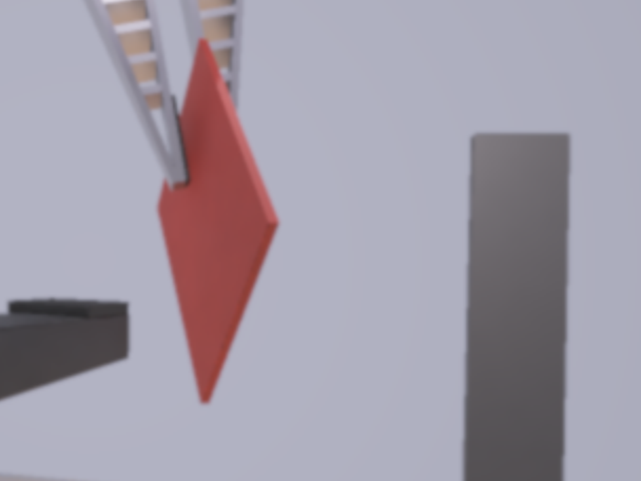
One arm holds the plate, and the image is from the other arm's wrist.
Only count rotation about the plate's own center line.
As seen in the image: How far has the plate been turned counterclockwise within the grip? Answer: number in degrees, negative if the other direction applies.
-16

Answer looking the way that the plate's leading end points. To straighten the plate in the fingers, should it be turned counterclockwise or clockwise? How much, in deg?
Clockwise, 16 degrees
